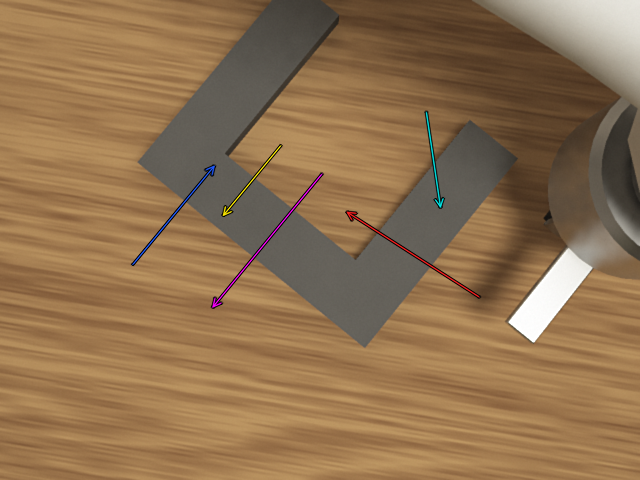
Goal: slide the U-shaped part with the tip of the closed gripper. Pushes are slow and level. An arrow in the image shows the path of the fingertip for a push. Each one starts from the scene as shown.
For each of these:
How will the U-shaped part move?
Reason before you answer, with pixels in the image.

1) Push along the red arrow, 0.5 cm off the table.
Center of mass: [313, 180]
Path: [479, 297] to [347, 212]
Looking along the push, its line passes 0.4 cm left of the center of mass.
That leaves almost no lever to turn it.
Answer: It slides along with almost no turn.

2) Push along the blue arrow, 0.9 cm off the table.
Center of mass: [313, 180]
Path: [132, 264] to [214, 166]
Looking along the push, its line passes 4.0 cm left of the center of mass.
Pushing on the left turns it clockwise.
Answer: It slides, and turns clockwise by about 15° (seen from above).
